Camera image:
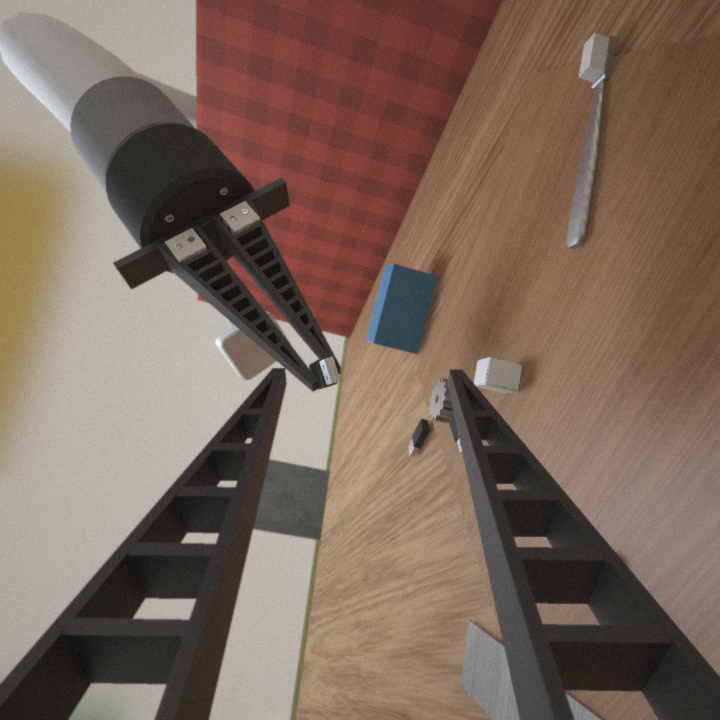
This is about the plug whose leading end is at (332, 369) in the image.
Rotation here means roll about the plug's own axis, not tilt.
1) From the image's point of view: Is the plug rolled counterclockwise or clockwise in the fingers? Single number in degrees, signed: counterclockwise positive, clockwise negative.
-15.8
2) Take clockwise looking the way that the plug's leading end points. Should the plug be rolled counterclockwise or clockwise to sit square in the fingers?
Clockwise
